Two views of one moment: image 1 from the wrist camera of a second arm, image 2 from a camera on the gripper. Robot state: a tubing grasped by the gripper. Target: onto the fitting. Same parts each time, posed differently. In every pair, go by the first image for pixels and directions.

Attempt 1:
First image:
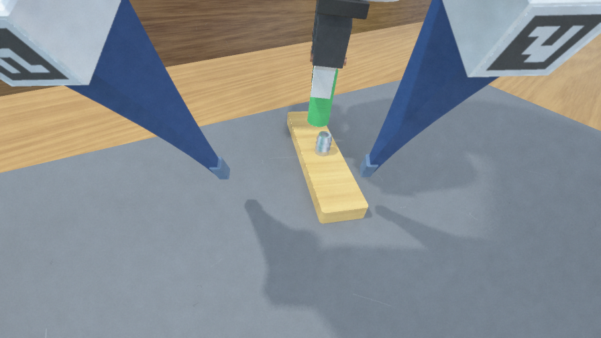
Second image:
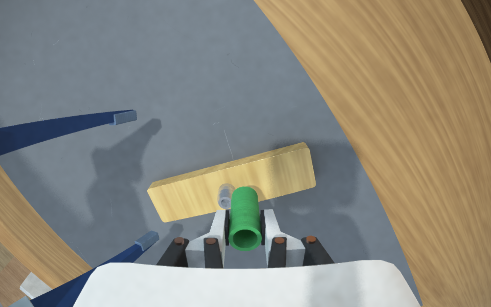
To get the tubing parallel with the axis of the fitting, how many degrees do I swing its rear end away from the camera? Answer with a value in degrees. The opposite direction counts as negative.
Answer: -1
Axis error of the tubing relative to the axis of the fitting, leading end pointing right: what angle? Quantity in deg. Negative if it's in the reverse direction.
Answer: 0
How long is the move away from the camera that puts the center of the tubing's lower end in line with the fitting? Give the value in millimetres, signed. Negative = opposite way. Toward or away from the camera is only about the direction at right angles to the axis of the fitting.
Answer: -12.9
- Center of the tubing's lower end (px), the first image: (317, 121)

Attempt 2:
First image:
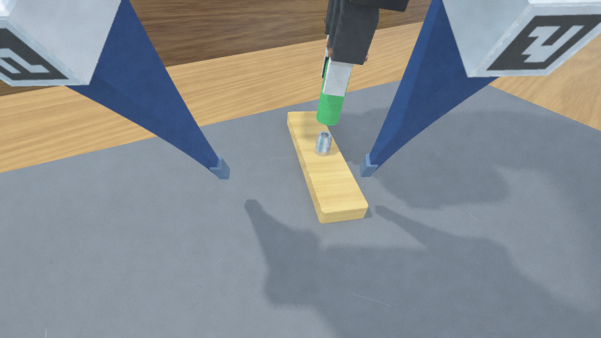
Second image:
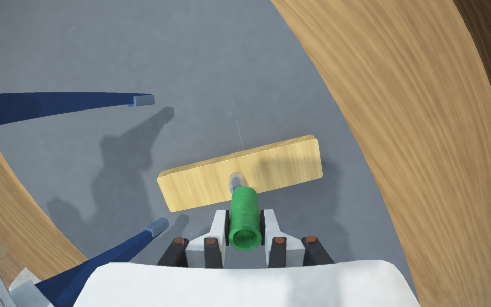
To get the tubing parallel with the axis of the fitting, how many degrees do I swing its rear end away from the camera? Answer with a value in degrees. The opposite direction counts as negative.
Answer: 1
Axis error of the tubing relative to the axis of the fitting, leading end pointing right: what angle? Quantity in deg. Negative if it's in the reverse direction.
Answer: -2
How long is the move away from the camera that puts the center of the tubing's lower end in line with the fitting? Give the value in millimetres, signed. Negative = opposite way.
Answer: -5.1
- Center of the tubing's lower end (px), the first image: (327, 119)
